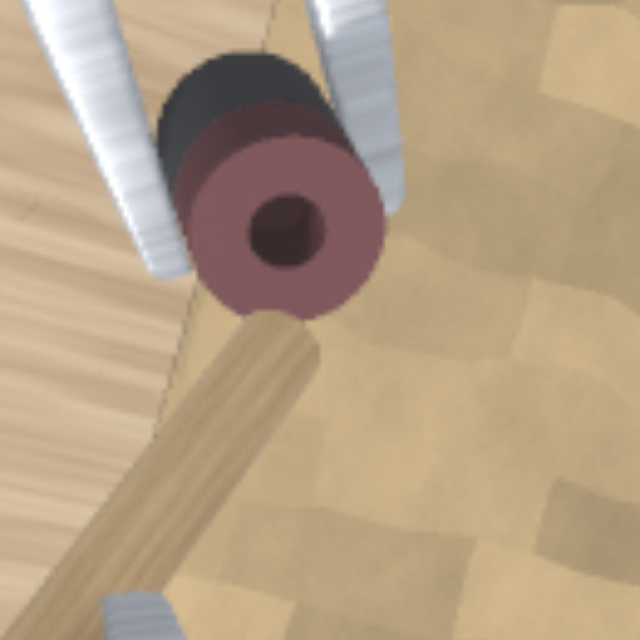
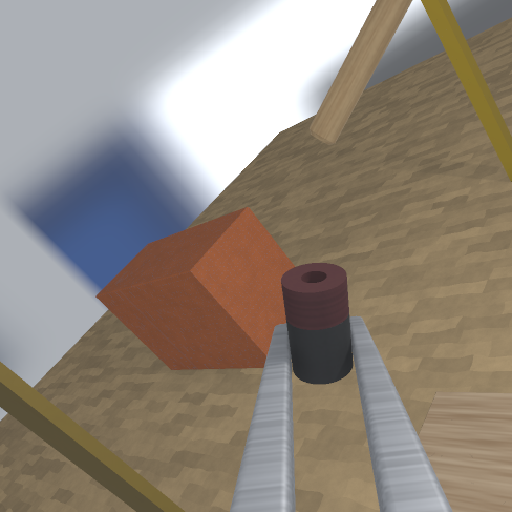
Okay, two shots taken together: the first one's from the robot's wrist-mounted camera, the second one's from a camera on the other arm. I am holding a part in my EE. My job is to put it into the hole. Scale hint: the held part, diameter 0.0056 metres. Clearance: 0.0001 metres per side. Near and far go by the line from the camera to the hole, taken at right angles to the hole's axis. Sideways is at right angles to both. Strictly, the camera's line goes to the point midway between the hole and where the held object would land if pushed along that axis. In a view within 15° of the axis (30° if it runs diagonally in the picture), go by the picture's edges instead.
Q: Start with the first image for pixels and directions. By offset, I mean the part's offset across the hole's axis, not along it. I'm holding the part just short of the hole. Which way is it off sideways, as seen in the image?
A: Left.

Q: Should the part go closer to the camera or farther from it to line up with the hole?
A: Farther

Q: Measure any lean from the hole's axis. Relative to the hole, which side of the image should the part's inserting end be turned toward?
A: Left

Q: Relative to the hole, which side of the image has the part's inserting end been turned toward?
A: Right

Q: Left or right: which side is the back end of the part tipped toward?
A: Left
